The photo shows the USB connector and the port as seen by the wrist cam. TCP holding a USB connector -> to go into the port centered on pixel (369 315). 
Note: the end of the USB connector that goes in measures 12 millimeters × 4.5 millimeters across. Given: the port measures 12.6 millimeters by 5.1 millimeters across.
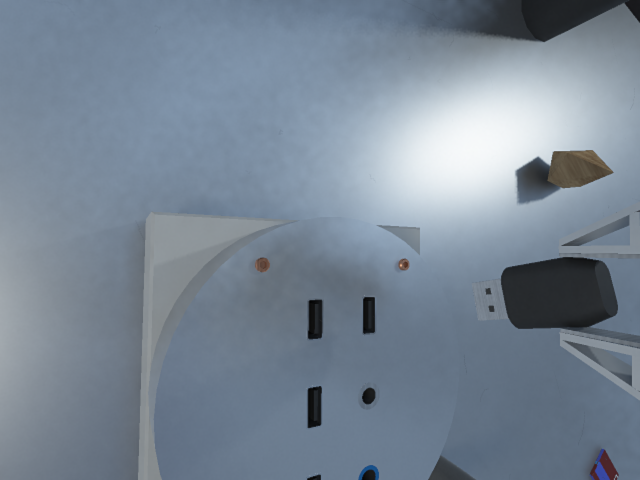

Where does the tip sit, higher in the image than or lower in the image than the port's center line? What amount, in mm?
higher, 10.8 mm
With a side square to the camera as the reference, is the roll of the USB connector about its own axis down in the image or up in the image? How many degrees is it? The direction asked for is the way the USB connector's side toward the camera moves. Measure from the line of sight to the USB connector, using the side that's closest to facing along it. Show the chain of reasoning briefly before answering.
Across its tip, its midline runs from [475, 282] to [482, 320]
Square to the camera, that would run from [475, 282] to [482, 320]
So it's rolled about 0°
Answer: 0°
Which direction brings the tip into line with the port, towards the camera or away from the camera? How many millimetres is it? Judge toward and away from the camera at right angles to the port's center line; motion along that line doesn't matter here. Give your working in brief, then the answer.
Tip at [478, 301], port at [369, 315]
Gap along the axis ≈ 25.3 mm
Pushed straight in, it lands at [423, 294]
Its miss has a component of 50.4 px away from the camera
Scale that way ≈ 2.15 px/mm
Offset = 50.4 / 2.15 = 23.4 mm
Answer: towards, 23.4 mm
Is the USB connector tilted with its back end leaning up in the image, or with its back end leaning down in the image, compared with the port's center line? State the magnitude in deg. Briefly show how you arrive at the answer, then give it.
Tip at [478, 301]
30 mm back along its center line: [578, 290]
If it were straight, that would be at [578, 313]
The difference has a component of 23.0 px up in the image
At about 3.94 px/mm, that's 23.0 / 3.94 = 5.8 mm
Its back end leans asin(5.8 / 30) = 11° that way, so its tip points down in the image
Answer: up, 11°
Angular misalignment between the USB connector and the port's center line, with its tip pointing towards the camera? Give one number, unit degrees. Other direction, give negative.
0
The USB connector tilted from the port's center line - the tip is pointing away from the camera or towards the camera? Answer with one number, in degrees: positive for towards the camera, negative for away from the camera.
0
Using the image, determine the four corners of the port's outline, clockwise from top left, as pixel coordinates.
[363, 297], [375, 296], [375, 332], [363, 333]
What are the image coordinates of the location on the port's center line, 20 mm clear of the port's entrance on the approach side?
[407, 324]
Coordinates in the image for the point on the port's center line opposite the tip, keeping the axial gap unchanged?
[419, 327]
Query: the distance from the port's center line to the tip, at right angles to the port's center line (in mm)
25.8 mm
